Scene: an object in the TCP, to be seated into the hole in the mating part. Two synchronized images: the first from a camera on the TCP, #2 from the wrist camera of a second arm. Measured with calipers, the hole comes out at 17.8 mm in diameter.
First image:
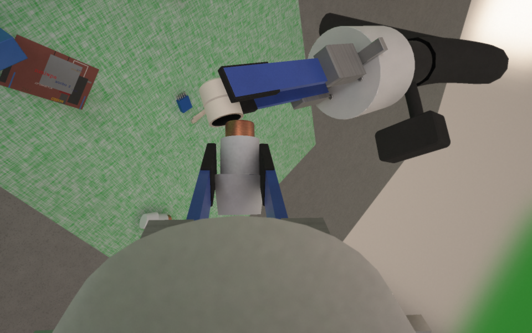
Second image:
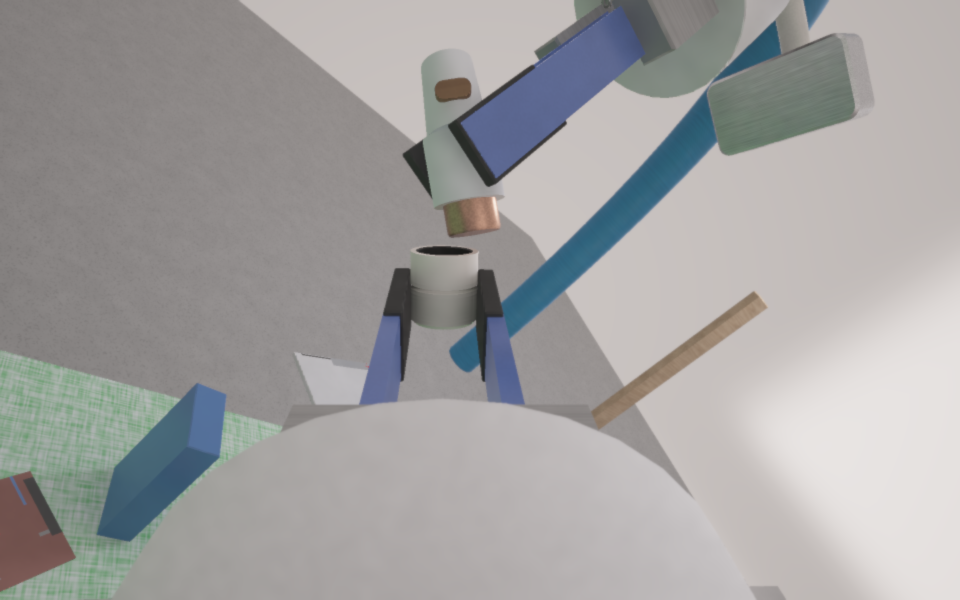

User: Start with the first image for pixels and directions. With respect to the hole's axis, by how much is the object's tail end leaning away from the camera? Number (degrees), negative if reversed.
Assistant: 1
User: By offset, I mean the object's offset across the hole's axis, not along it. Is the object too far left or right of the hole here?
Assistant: right
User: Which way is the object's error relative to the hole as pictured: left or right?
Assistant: Right
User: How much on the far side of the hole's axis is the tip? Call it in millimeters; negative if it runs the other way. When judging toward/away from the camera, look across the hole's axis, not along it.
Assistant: -6.7
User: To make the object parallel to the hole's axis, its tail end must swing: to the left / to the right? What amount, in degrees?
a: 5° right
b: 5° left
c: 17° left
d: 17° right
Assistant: d
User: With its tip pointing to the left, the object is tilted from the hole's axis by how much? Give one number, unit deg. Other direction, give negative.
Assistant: -17
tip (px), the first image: (239, 123)
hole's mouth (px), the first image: (226, 120)
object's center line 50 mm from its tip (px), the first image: (240, 207)
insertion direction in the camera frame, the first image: [-0.30, -0.95, 0.13]
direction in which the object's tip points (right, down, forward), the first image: [-0.01, -0.99, 0.12]
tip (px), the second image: (474, 233)
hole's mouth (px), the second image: (444, 250)
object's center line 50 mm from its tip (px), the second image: (448, 78)
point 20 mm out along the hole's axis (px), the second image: (445, 188)
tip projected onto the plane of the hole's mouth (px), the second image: (474, 252)
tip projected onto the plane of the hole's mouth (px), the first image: (237, 113)
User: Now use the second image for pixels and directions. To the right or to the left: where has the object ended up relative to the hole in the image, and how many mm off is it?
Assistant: To the right, 9.7 mm
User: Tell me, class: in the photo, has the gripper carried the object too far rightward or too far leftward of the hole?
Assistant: It has carried it too far rightward.
